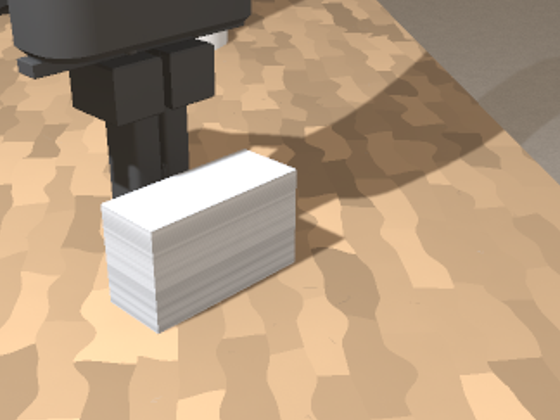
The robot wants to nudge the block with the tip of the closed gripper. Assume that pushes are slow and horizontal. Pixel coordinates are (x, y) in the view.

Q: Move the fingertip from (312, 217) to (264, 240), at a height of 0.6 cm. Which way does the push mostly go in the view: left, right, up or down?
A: left

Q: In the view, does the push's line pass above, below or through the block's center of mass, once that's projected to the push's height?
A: Through it

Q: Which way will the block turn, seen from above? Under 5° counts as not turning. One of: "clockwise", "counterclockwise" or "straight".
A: straight
